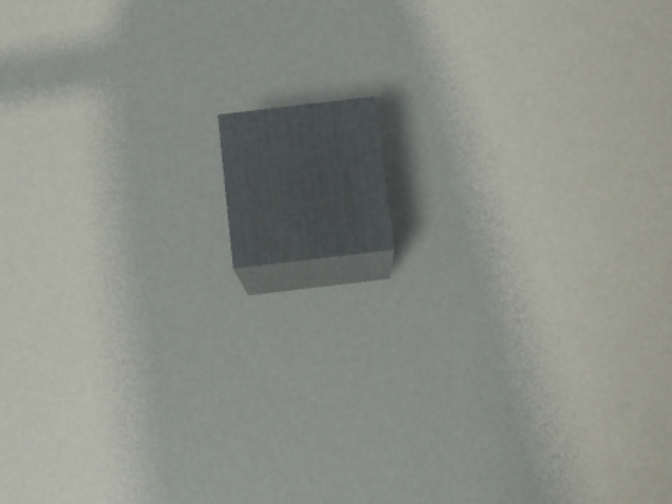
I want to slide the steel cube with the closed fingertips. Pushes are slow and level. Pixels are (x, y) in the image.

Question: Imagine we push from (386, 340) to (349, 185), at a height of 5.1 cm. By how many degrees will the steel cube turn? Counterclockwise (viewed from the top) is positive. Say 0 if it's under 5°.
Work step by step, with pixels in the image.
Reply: In the image, it goes mostly up.
The center of mass is at (308, 201). Projected to the push's height, it's at (305, 187).
The push's line passes right of the center of mass.
Pushing up, right of the center of mass, turns it counterclockwise.
Answer: 35
